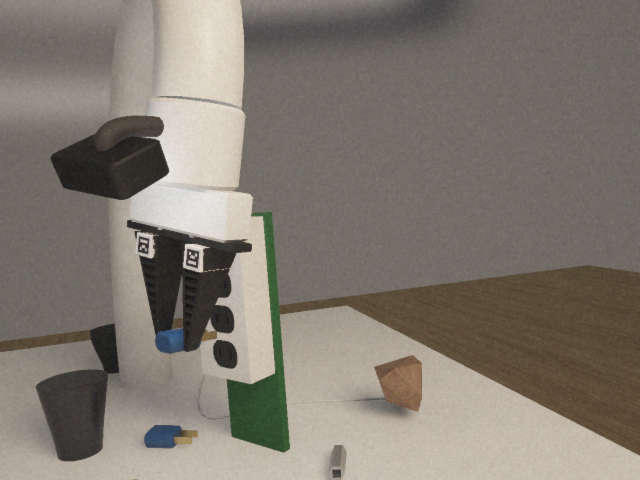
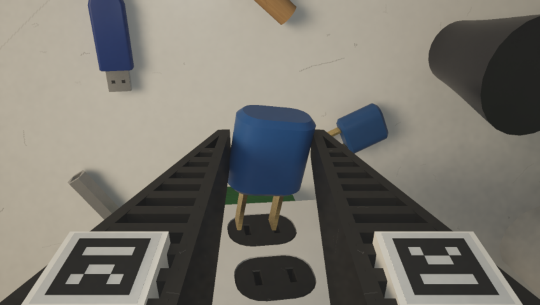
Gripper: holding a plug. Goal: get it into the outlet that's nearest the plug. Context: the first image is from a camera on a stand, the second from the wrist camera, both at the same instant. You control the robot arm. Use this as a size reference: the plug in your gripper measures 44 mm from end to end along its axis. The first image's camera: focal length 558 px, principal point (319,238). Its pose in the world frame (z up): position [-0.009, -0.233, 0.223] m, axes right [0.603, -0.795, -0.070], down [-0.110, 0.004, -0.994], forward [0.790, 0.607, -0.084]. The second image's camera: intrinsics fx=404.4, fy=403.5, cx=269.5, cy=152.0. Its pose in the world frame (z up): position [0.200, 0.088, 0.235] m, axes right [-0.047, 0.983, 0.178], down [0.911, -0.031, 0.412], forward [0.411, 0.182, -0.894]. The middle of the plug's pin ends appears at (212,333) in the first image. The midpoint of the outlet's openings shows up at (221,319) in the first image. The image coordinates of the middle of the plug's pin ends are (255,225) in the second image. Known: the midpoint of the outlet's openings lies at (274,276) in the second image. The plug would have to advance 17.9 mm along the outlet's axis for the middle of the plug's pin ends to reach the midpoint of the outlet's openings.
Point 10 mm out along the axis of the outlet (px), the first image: (212,322)
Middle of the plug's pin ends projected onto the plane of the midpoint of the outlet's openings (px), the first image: (228,328)
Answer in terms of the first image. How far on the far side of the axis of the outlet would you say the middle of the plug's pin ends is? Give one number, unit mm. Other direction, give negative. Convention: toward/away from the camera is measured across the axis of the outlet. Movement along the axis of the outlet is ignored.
-4.5
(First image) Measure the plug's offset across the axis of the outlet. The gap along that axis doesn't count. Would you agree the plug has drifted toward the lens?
Yes
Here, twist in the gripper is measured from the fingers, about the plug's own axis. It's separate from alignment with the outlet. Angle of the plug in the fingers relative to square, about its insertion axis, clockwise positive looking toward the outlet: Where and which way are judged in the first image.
-12°
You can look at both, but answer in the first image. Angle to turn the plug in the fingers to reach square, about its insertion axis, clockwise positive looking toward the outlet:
+12°
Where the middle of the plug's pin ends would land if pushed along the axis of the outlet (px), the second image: (253,264)
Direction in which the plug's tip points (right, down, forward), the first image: [0.70, -0.03, 0.72]
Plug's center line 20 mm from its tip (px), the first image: (190,337)
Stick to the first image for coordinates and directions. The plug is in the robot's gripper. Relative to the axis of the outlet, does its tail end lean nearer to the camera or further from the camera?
Further
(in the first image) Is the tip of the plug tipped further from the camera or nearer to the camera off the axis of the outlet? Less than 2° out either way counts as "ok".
Nearer
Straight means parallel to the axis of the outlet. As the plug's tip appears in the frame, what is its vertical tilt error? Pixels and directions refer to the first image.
Tip tilted down
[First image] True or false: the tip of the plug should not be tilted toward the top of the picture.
False
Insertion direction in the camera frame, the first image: [0.60, -0.11, 0.79]
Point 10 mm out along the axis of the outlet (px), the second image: (276,254)
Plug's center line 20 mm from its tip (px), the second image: (264,178)
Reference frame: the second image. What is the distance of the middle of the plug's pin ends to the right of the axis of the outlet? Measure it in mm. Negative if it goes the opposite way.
-8.2
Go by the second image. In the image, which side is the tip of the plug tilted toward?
Left
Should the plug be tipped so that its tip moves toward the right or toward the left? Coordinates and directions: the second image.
Its tip should move toward the right.
